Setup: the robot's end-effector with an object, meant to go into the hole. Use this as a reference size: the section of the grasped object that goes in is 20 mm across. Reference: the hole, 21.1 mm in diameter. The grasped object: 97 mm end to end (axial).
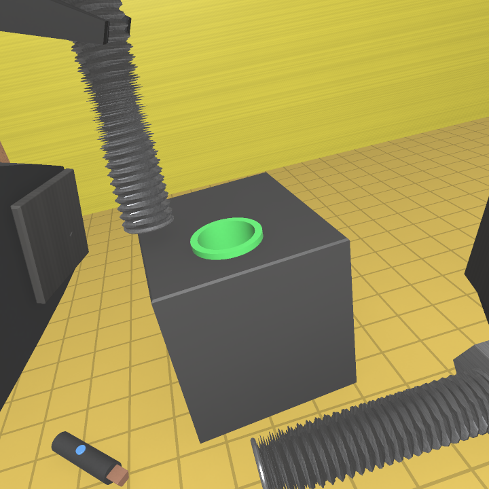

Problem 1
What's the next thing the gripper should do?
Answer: Tilt the object's top 8° to the near side, pivoting on its lower end. Shift the object 26.4 mm right and 16.4 mm to the near side. Then push it straight in.

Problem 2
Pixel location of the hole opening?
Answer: x=226, y=234

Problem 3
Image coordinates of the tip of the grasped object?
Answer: x=149, y=225

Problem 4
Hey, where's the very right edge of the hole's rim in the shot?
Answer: x=253, y=227

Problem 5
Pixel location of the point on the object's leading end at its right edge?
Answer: x=172, y=220

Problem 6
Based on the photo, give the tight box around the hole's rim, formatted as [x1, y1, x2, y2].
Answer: [197, 220, 254, 249]

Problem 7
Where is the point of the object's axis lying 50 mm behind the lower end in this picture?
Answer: x=113, y=87

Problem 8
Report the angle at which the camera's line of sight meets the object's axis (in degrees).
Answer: 75°

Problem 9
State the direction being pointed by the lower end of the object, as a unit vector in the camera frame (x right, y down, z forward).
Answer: [0.17, 0.92, 0.35]

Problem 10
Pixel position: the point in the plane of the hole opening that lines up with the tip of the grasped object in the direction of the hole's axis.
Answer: x=152, y=233

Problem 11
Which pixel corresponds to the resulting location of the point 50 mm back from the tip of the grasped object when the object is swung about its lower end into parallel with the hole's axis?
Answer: x=106, y=89
